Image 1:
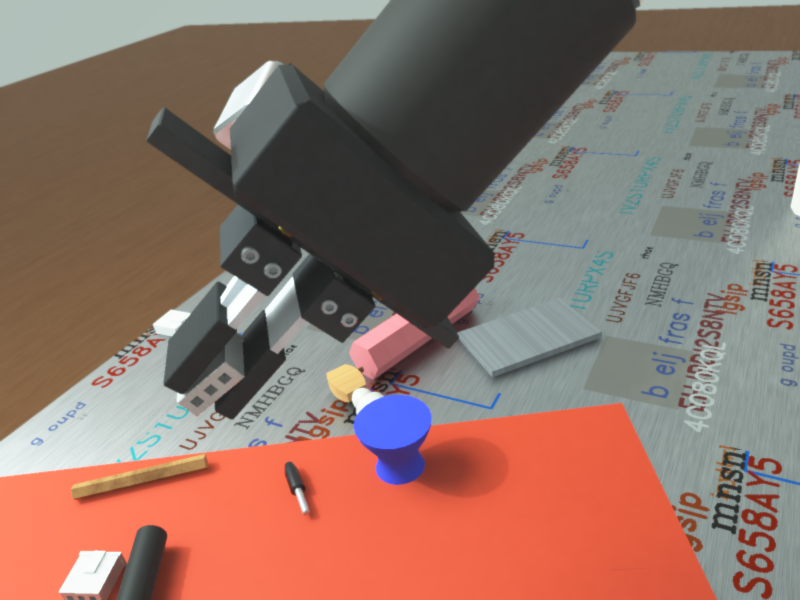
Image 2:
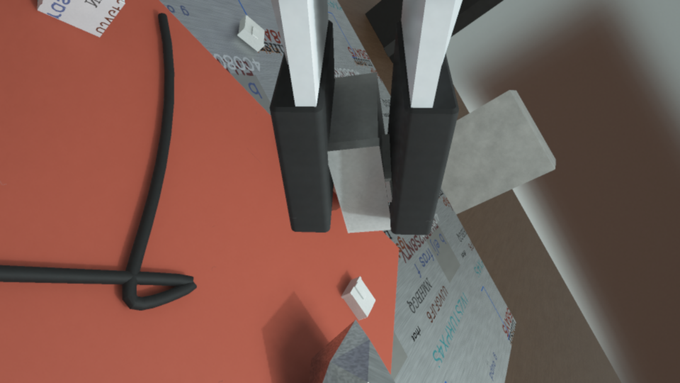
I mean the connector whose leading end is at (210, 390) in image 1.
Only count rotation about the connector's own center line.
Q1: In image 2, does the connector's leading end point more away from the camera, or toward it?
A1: Away

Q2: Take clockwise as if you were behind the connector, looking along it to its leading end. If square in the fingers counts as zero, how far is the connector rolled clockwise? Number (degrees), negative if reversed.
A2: -9
